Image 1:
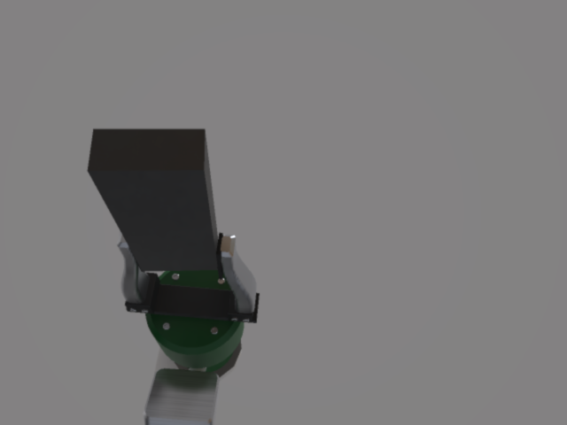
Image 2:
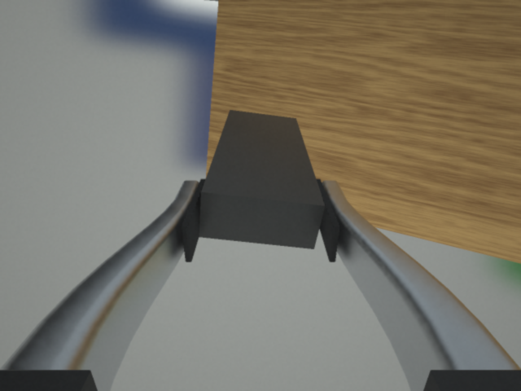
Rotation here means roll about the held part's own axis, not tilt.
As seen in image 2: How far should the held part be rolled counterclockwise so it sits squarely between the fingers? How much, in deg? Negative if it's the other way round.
+7.2
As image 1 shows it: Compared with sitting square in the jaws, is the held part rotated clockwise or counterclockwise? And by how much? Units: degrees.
Counterclockwise, 7.2°
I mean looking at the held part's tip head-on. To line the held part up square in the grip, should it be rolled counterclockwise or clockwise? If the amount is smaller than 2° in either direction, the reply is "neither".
Clockwise
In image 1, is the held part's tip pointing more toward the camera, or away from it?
Toward
